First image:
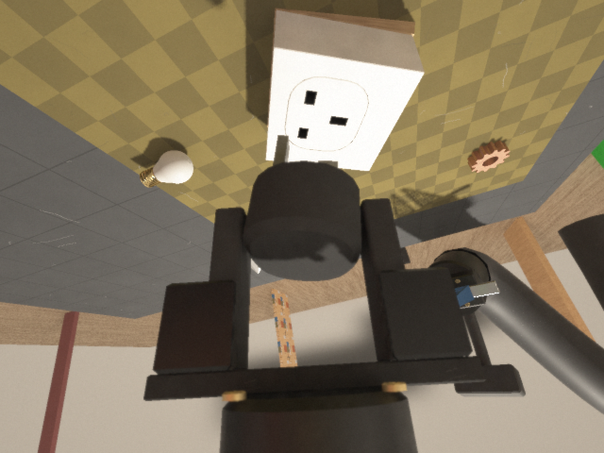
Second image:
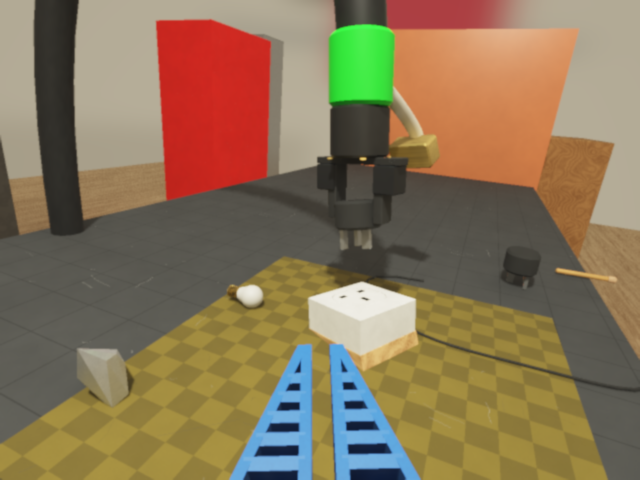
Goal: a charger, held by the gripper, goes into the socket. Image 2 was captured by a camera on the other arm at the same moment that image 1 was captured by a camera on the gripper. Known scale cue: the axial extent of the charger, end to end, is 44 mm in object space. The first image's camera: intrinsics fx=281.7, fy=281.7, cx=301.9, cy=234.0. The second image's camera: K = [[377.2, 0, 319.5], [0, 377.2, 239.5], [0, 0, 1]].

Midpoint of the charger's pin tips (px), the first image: [309, 162]
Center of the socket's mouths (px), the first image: [324, 119]
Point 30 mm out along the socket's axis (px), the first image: [327, 164]
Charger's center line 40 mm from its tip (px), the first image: [302, 250]
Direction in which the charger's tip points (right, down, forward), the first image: [0.07, -0.87, 0.49]
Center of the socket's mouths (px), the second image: [359, 296]
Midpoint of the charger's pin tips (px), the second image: [360, 247]
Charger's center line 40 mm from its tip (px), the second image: [357, 204]
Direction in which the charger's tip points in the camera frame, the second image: [0.06, 0.99, 0.12]
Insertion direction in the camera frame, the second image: [0.03, 0.98, 0.20]
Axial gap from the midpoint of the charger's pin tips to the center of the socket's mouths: 41.1 mm
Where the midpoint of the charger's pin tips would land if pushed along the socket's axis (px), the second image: [360, 290]
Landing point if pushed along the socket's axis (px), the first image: [308, 96]

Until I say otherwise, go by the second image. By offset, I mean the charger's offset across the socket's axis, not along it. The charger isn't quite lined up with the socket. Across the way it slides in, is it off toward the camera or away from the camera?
away

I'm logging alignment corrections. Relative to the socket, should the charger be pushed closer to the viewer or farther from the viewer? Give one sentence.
It should be pushed closer to the viewer.

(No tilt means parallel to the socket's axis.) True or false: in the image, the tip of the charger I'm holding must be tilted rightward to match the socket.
False

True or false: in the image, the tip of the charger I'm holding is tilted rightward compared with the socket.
True

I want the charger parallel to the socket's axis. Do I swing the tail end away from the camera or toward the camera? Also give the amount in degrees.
Toward, 4.3°

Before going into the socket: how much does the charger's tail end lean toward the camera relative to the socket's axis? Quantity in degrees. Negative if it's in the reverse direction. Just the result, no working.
-4.3

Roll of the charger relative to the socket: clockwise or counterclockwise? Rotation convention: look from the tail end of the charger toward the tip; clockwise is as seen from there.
Counterclockwise

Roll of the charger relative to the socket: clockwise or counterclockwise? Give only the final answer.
Counterclockwise

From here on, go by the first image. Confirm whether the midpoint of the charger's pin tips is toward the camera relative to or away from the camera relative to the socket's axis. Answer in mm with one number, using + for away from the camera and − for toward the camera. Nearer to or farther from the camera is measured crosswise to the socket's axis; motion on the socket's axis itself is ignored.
-14.1

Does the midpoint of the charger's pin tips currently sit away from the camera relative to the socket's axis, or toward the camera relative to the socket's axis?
Toward
